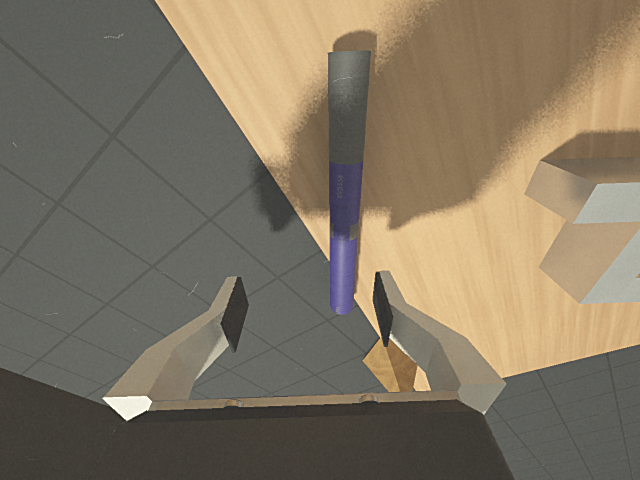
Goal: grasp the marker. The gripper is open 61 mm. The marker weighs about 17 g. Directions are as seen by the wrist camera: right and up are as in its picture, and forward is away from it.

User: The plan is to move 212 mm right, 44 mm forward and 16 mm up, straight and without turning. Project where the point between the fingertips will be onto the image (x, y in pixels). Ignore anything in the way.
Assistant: [639, 250]

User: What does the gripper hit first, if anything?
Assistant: The Z-shaped steel block

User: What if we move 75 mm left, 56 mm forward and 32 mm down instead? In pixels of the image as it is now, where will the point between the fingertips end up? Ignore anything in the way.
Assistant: [205, 318]

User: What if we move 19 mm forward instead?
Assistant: [310, 281]

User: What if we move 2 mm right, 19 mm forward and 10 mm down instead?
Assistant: [315, 300]

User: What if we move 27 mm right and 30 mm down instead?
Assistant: [366, 352]

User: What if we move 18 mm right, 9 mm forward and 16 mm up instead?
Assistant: [345, 254]

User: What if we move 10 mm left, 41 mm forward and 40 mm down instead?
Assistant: [296, 338]
